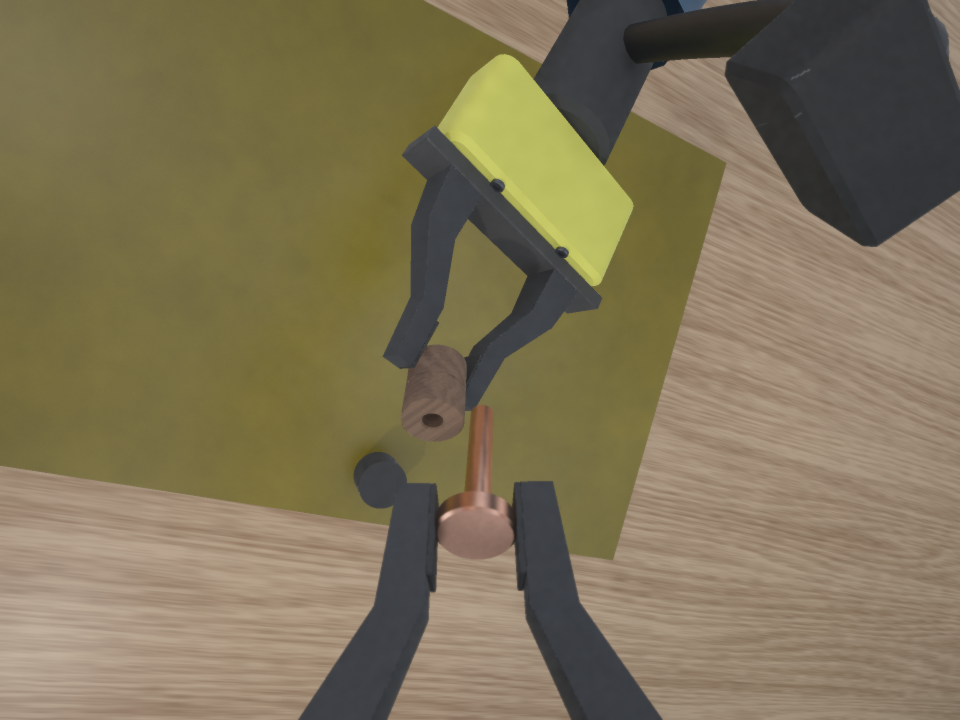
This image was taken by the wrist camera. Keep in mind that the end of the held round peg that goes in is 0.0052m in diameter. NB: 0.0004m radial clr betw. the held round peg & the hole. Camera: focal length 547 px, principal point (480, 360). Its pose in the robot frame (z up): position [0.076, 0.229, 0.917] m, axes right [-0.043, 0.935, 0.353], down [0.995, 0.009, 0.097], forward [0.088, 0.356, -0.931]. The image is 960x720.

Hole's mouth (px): (432, 421)
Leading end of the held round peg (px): (482, 413)
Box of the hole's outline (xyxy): [422, 414, 442, 428]
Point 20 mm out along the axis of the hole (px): (426, 479)
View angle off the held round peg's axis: 40°
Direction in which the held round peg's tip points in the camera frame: [0.04, -0.57, 0.82]
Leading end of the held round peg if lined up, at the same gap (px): (426, 478)
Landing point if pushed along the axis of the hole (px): (482, 356)
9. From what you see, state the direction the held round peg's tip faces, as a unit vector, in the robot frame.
[-0.49, 0.32, -0.81]
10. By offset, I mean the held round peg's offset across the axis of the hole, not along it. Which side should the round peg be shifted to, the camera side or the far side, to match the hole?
The far side, 25.8 mm.
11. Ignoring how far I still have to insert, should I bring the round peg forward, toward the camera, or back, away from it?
I should bring it back.
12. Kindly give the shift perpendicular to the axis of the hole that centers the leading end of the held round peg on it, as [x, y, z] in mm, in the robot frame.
[20.5, -7.3, -18.7]
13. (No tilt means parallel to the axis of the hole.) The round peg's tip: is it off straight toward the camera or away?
Away, by 7°.
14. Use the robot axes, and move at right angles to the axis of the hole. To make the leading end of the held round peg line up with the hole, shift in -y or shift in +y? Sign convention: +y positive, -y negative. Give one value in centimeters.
-0.73
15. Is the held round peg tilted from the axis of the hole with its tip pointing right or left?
Right
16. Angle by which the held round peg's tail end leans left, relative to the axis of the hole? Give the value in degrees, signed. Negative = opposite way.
2
